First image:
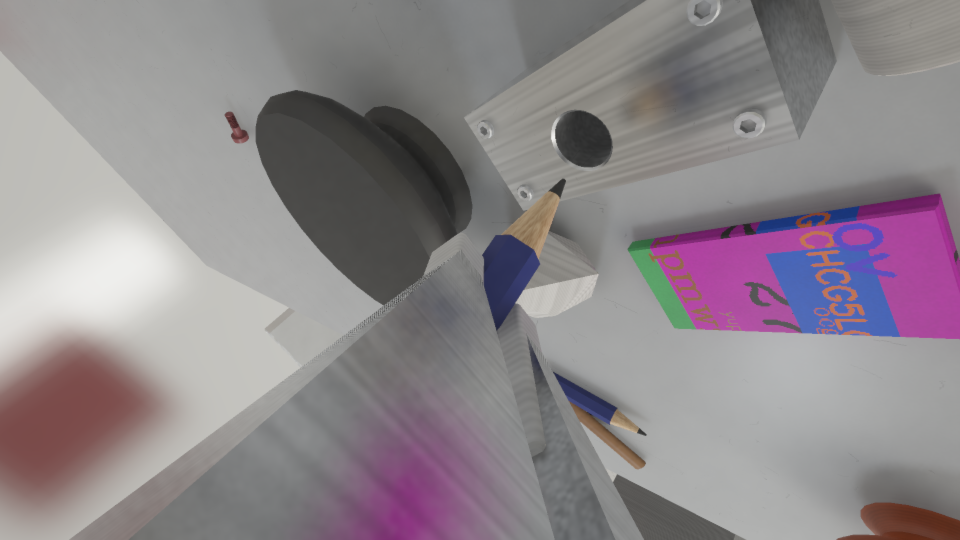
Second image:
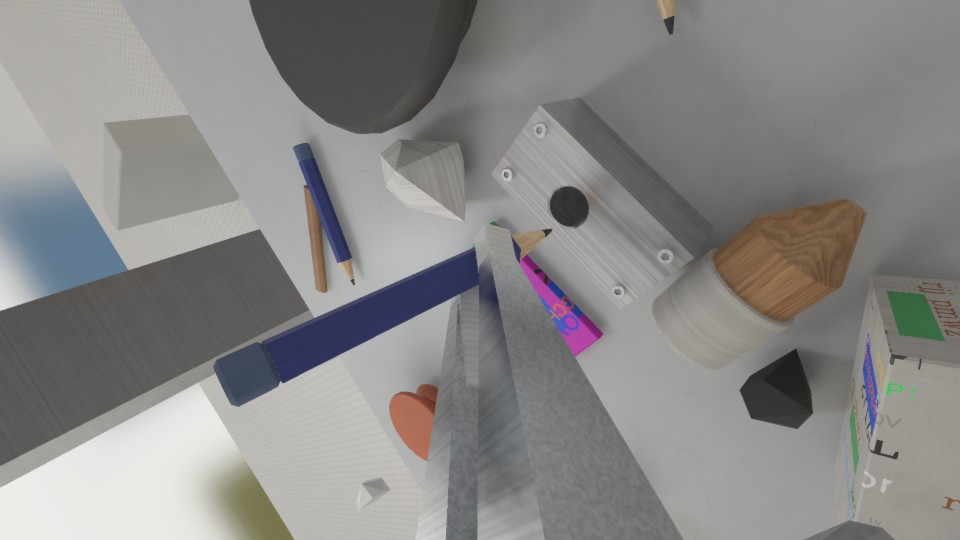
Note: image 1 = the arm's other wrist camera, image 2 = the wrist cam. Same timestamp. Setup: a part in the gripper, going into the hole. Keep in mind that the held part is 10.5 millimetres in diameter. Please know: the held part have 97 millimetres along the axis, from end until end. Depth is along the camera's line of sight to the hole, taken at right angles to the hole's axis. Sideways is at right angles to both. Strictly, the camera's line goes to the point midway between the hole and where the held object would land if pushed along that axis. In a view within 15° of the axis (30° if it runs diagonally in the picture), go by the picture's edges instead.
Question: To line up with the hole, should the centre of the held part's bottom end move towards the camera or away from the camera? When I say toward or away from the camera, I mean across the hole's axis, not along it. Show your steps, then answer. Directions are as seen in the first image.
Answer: The first image: leading end at [564, 180], hole at [580, 141]
The second image: leading end at [551, 230], hole at [567, 207]
Let g be the gap along the axis, d the offset away from the first image's camera, and s the offset to the right in the first image
s ≈ 3.1 mm
In the first image it looks 7.6 mm out along the axis: 0.65 g + 0.76 d - 0.02 s = 7.6
In the second image it looks 3.3 mm across the axis (down is positive): -0.81 d + 0.58 s = 3.3
Solving: g = 14.0 mm, d = -1.9 mm
Answer: away

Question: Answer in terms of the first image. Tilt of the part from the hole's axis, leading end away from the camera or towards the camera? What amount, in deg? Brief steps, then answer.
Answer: Leading end at [564, 180]
20 mm back along its center line: [513, 255]
If it were straight, that would be at [510, 238]
The difference has a component of 12.9 px away from the camera
At about 2.93 px/mm, that's 12.9 / 2.93 = 4.4 mm
Its tail end leans asin(4.4 / 20) = 13° that way, so its leading end points towards the camera
Answer: towards, 13°

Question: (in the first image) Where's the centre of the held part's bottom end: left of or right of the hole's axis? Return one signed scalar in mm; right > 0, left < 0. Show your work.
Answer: Leading end at [564, 180], hole at [580, 141]
Gap along the axis ≈ 14.0 mm
Pushed straight in, it lands at [595, 145]
Its miss has a component of 13.5 px right
Scale that way ≈ 4.43 px/mm
Offset = 13.5 / 4.43 = 3.0 mm
Answer: 3.0

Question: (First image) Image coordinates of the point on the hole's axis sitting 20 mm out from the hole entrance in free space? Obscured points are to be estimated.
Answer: [533, 190]

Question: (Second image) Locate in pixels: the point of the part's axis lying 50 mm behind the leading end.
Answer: [420, 291]

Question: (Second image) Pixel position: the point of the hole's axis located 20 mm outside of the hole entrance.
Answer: [539, 224]

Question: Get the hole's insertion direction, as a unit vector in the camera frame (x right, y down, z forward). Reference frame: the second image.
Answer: [0.59, -0.37, 0.72]

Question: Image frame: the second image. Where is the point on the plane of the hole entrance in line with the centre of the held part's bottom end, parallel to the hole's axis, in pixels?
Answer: [569, 217]
